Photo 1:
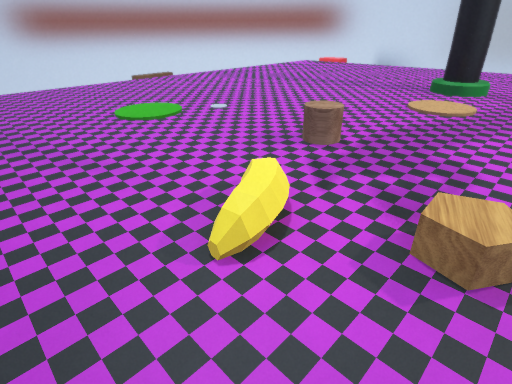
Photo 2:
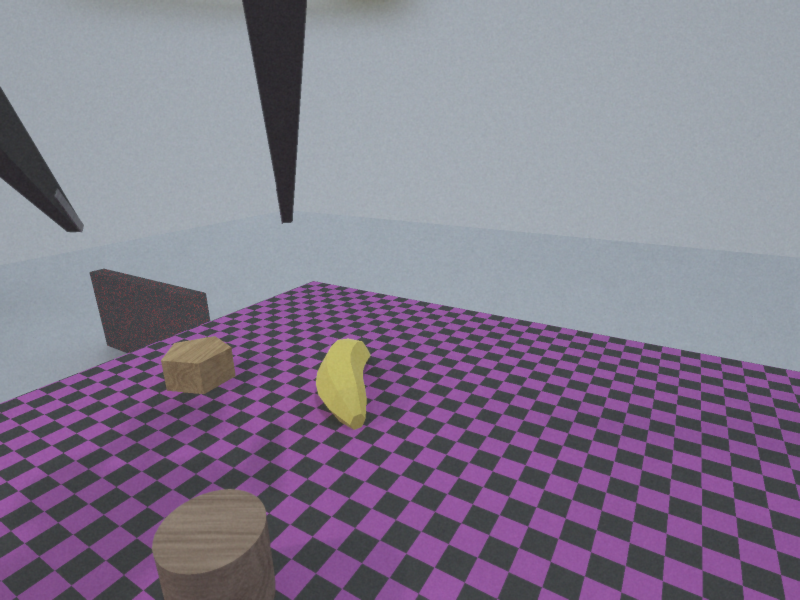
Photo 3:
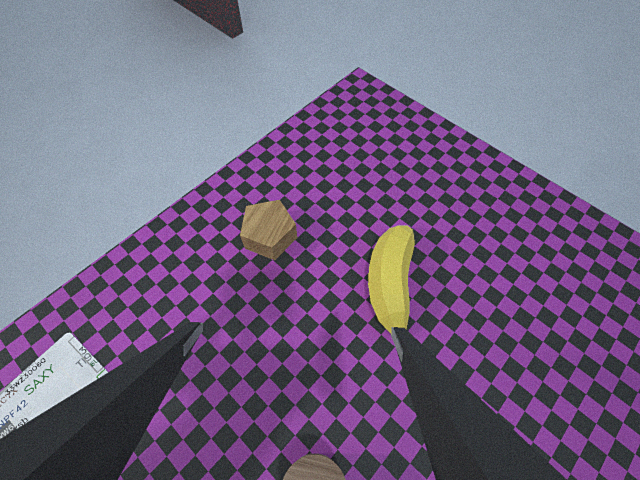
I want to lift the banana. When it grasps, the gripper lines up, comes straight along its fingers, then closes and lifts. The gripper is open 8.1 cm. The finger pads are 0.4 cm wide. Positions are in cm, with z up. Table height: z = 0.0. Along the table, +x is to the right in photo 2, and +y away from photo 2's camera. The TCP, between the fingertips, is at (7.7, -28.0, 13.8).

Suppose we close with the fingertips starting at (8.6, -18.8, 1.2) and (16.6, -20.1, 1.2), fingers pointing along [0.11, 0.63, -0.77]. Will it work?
Yes.
